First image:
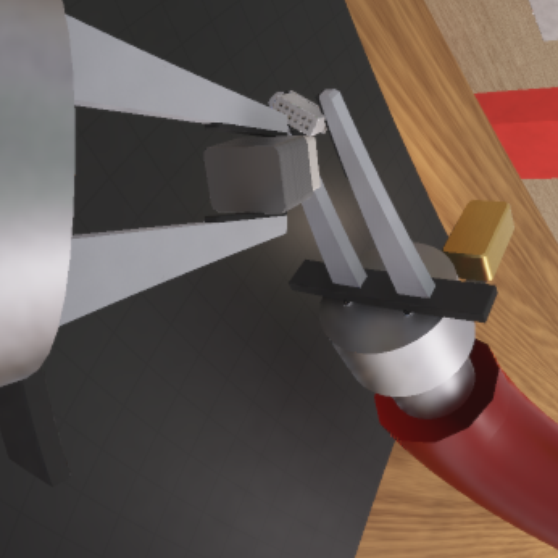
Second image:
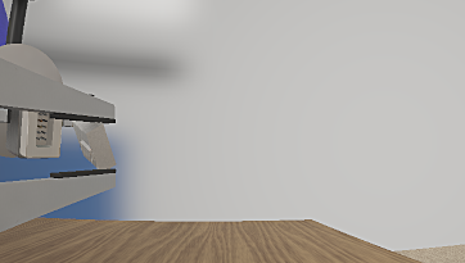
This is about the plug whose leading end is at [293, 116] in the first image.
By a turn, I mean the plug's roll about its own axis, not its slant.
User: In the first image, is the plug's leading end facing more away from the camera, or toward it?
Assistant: Toward
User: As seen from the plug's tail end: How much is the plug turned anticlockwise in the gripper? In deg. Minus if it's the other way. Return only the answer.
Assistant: 31
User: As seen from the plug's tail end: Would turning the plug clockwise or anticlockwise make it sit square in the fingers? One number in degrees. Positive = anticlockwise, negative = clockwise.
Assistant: -31
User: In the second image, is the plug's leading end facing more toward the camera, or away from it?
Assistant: Away
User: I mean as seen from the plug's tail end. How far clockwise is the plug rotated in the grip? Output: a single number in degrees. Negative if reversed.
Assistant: -31
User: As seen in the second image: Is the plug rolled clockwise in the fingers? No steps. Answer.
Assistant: No
